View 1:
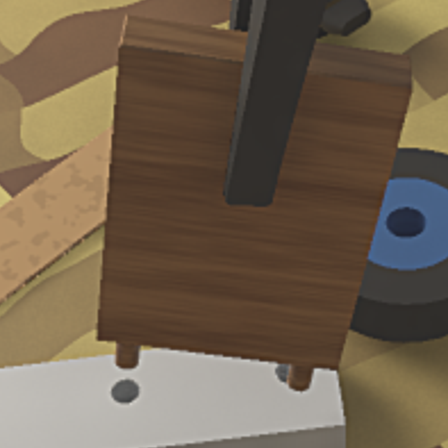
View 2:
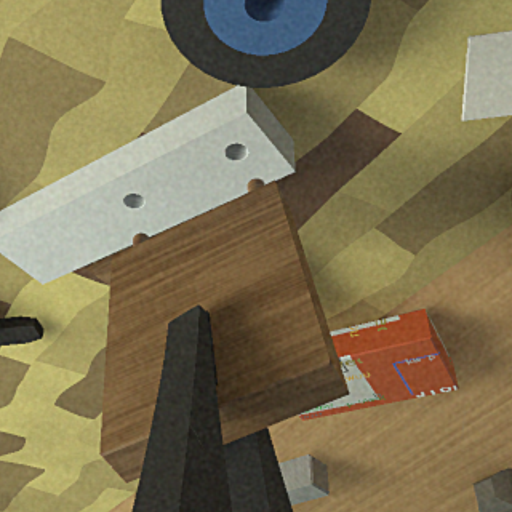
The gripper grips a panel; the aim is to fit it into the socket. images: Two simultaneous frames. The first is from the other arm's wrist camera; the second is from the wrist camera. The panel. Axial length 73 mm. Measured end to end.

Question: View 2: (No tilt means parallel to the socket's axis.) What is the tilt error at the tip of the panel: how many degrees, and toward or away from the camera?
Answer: 15.5° away from the camera
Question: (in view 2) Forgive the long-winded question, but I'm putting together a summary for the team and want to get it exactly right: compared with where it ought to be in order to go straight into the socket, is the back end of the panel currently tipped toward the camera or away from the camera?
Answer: Toward
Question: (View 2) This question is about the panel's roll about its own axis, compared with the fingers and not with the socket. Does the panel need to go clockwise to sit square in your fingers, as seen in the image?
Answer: No
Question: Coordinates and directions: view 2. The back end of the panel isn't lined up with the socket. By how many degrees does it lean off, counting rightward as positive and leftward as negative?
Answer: +4.9°
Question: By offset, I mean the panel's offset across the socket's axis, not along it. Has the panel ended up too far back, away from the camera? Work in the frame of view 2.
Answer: Yes
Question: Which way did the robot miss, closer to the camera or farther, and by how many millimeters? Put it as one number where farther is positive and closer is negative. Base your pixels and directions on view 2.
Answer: +3.0 mm
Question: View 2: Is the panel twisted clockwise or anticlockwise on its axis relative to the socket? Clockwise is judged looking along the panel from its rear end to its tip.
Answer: clockwise
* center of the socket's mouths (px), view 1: (207, 381)
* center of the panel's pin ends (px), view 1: (212, 374)
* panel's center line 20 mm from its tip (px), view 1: (225, 298)
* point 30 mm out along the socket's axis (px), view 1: (190, 290)
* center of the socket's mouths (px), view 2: (183, 177)
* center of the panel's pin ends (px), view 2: (197, 212)
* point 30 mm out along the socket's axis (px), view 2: (176, 265)
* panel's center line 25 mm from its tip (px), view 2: (204, 269)
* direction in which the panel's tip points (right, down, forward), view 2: [-0.06, -0.52, 0.85]
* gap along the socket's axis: 9.5 mm
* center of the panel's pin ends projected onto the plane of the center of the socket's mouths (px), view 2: (198, 186)
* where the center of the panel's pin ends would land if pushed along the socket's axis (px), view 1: (217, 401)
